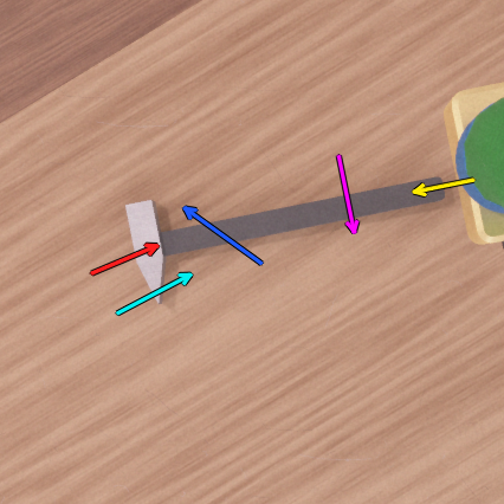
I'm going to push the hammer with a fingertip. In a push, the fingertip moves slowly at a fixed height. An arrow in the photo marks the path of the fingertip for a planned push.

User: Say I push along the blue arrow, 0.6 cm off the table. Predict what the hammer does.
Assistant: It slides, and turns counterclockwise by about 50° (seen from above).
